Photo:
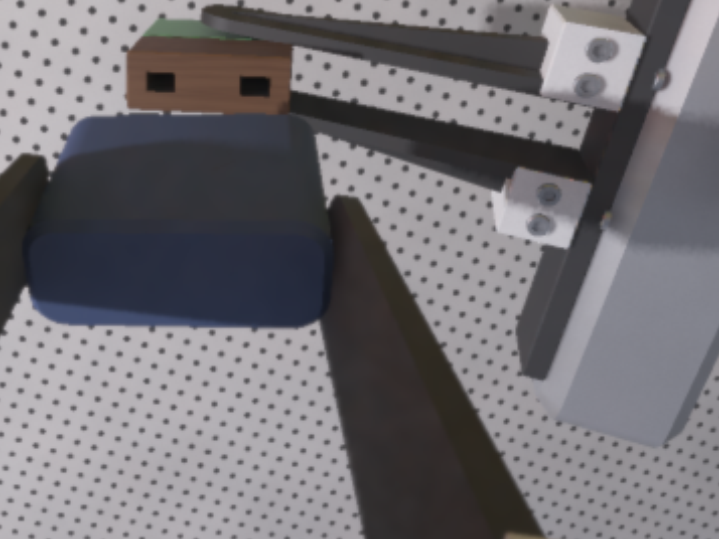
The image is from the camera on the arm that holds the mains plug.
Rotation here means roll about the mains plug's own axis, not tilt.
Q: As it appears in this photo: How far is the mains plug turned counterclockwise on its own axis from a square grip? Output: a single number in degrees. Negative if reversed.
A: 9

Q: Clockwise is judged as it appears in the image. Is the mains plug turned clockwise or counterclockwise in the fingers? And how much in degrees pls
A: Counterclockwise, 9°

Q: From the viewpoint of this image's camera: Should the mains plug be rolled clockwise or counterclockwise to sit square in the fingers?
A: Clockwise
